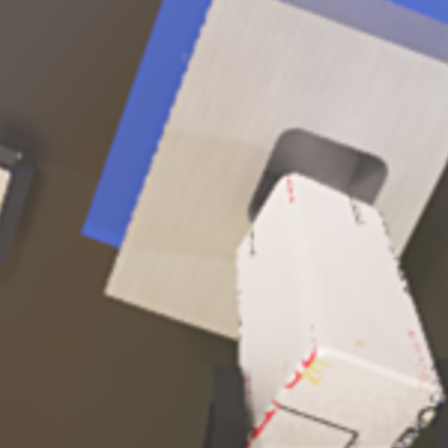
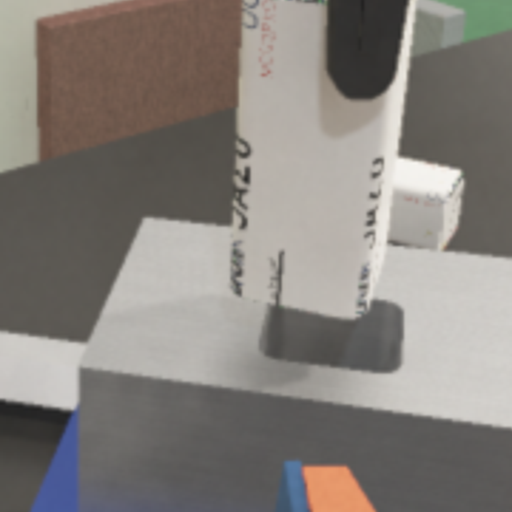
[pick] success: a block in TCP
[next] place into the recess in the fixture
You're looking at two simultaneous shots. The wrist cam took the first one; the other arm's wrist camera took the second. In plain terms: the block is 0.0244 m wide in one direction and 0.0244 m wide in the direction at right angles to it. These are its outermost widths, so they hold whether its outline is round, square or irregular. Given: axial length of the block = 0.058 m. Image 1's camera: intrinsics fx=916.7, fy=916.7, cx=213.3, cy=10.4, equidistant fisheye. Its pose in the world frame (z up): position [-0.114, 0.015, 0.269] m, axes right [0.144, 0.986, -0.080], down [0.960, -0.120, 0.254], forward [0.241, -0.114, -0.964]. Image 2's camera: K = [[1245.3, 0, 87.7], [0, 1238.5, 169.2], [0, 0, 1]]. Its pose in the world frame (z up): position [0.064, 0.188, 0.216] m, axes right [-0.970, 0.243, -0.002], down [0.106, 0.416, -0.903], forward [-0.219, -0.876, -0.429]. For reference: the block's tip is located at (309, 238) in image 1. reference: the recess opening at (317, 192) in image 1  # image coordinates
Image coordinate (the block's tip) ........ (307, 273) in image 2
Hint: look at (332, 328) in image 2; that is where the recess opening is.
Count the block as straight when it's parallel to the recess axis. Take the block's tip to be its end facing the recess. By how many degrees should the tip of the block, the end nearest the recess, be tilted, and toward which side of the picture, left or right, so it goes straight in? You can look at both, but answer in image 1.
4.5° to the right
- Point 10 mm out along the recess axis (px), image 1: (318, 214)
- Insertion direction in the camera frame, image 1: [0.08, -0.25, 0.96]

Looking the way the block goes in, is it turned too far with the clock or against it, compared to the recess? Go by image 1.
With it

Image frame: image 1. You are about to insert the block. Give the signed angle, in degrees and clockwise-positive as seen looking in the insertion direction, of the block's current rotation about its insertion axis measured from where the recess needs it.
+7.2°
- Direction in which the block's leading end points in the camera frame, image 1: [0.00, -0.28, 0.96]
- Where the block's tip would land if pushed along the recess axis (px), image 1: (309, 213)
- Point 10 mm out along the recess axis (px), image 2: (337, 282)
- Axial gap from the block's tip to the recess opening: 11.2 mm
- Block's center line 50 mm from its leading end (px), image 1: (338, 392)
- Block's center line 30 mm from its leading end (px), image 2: (320, 128)
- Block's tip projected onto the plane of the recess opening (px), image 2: (303, 325)

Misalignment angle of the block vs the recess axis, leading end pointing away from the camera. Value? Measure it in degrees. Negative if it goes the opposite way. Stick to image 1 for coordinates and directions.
-1.8

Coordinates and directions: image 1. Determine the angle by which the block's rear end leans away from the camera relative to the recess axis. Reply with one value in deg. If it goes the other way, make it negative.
1.8

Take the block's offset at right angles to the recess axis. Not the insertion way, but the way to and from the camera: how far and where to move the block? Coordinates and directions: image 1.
5.0 mm closer to the camera

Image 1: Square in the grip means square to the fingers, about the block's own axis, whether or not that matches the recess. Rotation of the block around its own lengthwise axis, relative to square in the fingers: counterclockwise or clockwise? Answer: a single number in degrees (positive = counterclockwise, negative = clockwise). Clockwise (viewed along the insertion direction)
-26.9
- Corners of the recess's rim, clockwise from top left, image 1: (283, 122), (394, 161), (348, 258), (241, 222)
